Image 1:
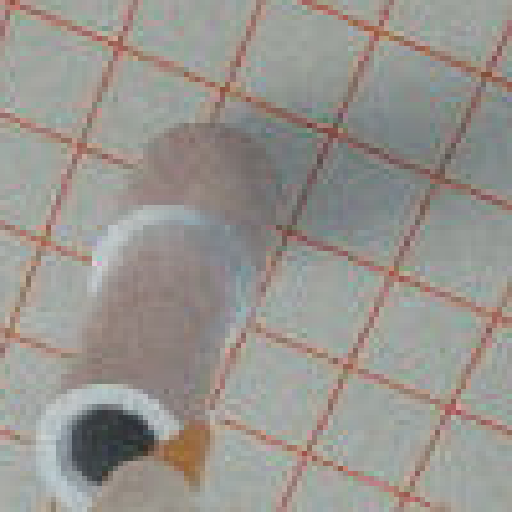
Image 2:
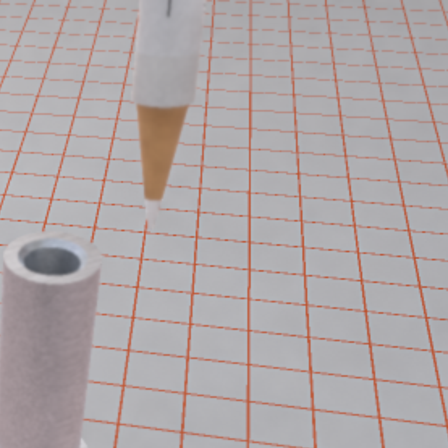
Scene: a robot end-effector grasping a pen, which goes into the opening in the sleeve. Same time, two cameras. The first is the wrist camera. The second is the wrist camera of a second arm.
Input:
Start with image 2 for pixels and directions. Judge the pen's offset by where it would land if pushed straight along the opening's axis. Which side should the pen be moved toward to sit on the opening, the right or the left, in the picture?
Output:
left
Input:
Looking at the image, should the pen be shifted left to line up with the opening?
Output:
Yes
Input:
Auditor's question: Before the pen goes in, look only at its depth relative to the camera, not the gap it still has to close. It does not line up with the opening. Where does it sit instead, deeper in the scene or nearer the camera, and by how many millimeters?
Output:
Nearer the camera, 7.3 mm
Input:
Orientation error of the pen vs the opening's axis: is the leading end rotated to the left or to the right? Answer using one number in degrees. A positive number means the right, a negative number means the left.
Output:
+2
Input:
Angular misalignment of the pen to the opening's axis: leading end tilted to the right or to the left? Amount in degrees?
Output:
2° right
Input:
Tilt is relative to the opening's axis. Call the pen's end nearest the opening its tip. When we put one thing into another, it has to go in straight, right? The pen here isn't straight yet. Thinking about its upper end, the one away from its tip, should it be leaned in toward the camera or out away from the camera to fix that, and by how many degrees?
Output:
In toward the camera, 9 degrees.
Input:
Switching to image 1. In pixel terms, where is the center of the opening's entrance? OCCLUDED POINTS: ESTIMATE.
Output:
[111, 454]
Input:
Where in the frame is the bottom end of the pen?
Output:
[215, 411]
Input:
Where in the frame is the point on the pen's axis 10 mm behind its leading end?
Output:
[181, 460]
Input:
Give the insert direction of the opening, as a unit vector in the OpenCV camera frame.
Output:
[0.17, -0.44, 0.88]
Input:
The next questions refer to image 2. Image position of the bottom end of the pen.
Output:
[150, 228]
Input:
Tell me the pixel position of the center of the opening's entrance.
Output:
[52, 256]
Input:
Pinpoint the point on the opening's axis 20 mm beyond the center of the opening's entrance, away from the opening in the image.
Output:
[62, 135]
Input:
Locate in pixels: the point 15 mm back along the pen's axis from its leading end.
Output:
[160, 121]
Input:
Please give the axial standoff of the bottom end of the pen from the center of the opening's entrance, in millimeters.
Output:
10.3
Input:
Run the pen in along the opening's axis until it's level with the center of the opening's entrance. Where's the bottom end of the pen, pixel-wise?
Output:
[141, 290]
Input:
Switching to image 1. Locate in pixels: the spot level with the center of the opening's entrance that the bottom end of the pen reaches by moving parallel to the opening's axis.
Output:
[229, 361]
